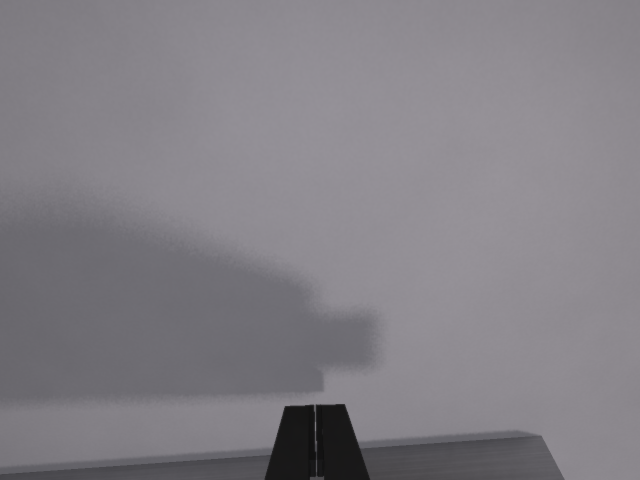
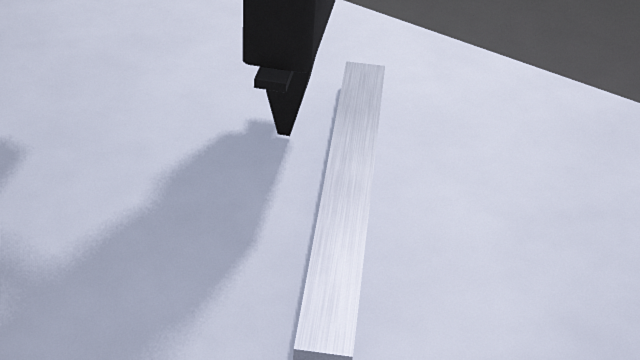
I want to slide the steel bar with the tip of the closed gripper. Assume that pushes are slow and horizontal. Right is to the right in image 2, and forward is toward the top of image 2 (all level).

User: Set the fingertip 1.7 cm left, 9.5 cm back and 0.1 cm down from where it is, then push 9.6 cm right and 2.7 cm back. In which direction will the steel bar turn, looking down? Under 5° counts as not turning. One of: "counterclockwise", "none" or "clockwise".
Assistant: counterclockwise
